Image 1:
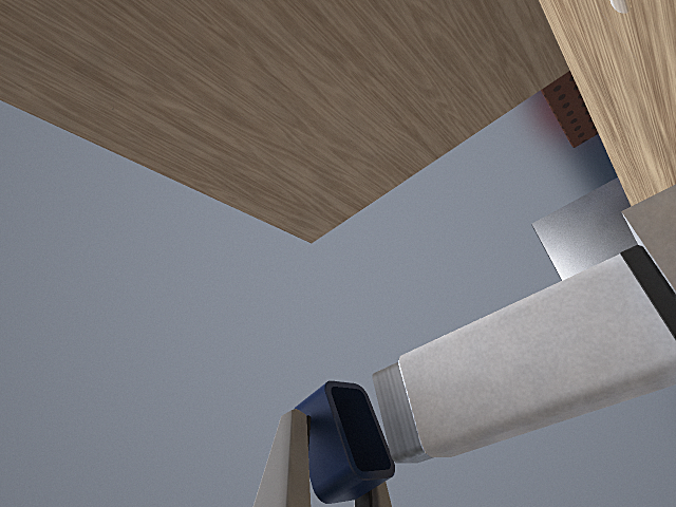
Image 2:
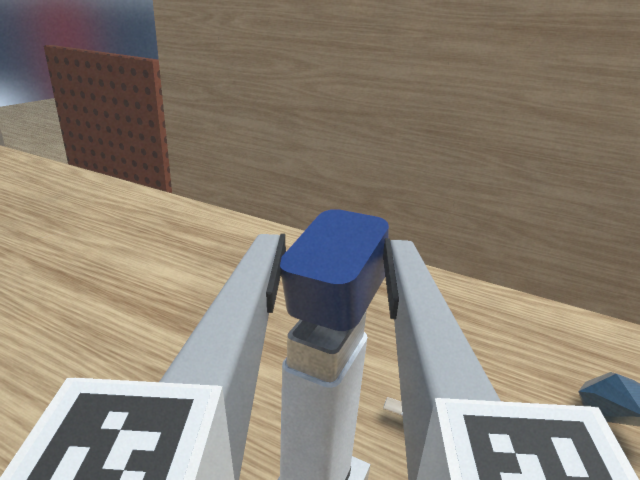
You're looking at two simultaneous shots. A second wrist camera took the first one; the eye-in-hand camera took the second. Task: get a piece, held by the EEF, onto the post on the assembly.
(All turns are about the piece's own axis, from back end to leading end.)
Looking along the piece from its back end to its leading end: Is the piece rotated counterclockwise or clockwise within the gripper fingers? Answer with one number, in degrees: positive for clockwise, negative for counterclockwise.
23
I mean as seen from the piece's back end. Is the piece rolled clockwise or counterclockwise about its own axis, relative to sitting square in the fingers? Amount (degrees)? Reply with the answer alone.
Clockwise, 23°
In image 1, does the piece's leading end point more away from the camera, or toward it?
Toward
